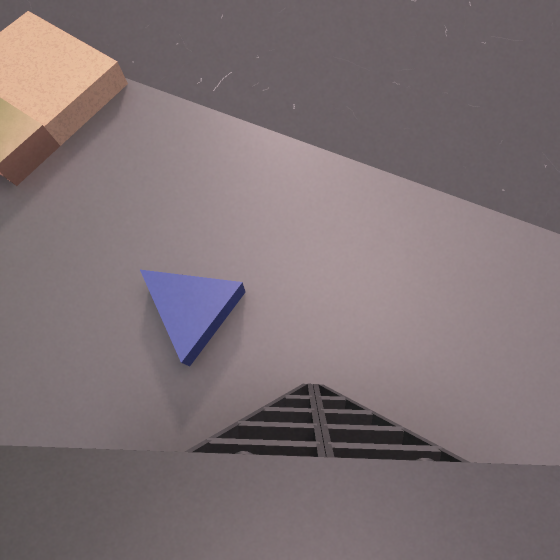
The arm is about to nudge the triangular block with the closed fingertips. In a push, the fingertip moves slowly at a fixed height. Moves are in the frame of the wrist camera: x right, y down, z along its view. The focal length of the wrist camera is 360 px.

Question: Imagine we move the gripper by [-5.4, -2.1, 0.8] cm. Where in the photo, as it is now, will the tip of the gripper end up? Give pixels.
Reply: [159, 326]

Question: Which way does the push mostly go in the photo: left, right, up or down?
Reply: left

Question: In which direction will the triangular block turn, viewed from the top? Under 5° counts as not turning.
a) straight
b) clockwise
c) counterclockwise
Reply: b
